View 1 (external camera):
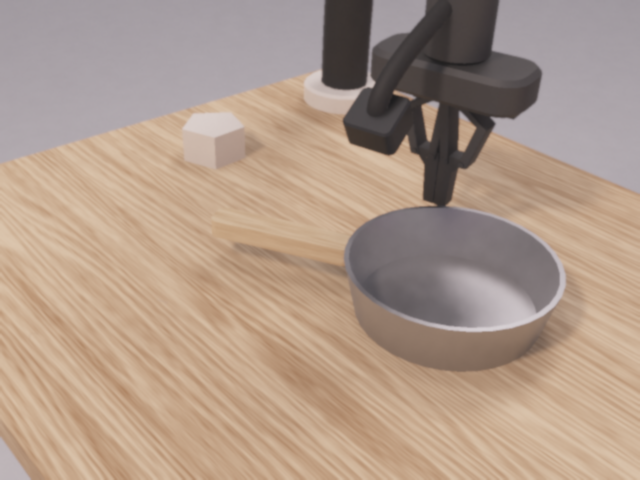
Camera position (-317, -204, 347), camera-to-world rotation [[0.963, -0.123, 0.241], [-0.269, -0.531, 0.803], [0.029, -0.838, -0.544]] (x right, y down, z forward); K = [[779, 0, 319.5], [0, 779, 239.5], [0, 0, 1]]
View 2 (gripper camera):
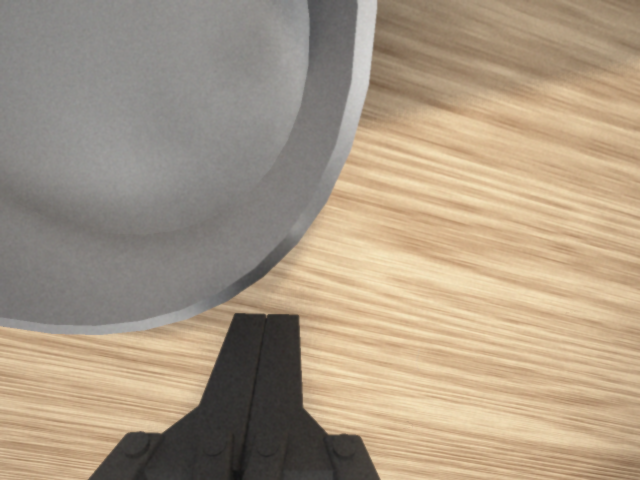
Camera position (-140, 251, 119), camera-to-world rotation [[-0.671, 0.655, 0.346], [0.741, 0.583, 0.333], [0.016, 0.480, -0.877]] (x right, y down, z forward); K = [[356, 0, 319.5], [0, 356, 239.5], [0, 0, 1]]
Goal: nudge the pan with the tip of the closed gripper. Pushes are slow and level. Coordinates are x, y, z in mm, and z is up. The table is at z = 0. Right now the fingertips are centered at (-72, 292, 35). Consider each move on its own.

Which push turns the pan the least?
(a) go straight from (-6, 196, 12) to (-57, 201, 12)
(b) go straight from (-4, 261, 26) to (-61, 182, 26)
(a)

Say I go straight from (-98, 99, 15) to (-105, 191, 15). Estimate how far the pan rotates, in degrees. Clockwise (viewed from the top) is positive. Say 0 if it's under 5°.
0
